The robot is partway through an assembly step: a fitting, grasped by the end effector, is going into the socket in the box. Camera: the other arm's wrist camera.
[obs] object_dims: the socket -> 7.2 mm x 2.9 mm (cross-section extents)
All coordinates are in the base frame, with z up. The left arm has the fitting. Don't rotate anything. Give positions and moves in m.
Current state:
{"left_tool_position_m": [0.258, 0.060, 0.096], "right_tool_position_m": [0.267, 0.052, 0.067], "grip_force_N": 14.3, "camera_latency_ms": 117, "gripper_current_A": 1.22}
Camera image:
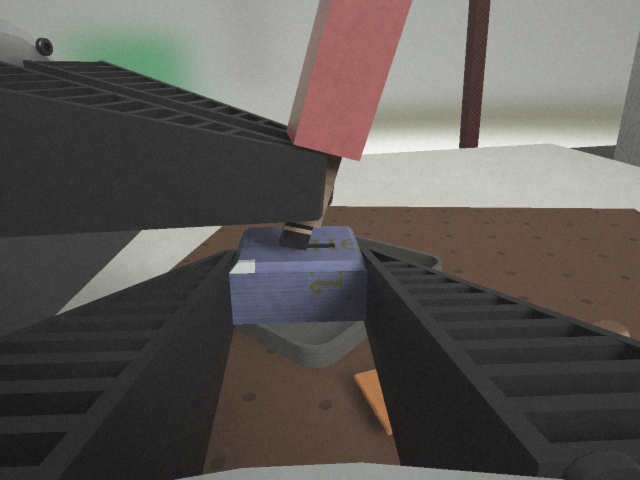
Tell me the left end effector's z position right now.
0.096
